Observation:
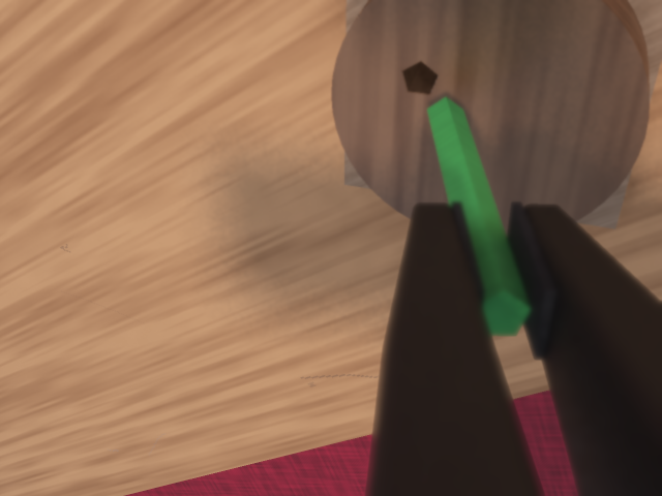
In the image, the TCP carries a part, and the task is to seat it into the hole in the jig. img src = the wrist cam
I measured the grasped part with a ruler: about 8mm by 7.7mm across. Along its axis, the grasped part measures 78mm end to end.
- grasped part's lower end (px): [444, 114]
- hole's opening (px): [419, 79]
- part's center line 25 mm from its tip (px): [457, 160]
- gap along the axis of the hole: 8.4 mm
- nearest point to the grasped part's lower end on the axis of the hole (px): [412, 95]
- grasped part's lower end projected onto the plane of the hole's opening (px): [451, 97]
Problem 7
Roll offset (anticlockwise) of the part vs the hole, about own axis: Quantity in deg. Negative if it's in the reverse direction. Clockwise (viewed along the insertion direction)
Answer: 1
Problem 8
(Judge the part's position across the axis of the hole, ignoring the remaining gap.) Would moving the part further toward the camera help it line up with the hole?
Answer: Yes
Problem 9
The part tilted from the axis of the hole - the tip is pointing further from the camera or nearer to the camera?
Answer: further
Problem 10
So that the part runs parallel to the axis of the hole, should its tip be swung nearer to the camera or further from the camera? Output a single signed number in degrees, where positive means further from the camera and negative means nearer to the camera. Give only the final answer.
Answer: -12
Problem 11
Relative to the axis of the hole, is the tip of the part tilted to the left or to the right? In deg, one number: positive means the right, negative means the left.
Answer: -12
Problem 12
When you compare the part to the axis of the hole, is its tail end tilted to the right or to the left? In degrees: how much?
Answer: 12° right
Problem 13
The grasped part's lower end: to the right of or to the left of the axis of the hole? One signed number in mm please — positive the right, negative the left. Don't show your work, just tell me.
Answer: 8.3
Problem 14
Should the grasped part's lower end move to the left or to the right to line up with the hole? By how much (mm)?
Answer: 8.3 mm left
